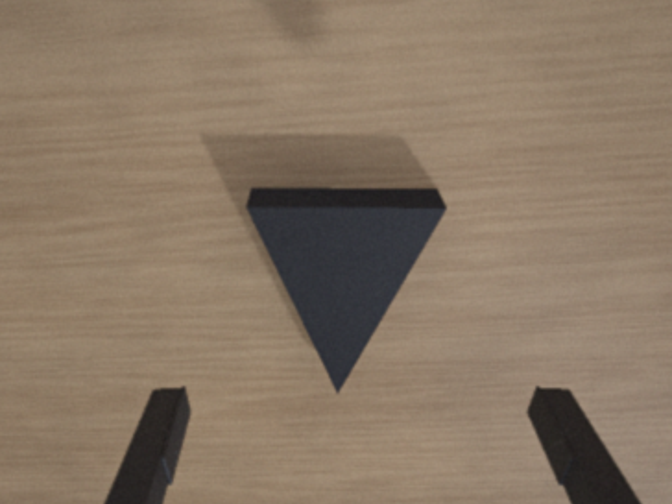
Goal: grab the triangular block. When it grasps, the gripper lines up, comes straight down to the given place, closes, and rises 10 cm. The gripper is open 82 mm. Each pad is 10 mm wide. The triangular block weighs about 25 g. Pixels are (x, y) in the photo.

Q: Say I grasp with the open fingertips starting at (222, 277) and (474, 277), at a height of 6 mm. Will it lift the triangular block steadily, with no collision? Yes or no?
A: Yes
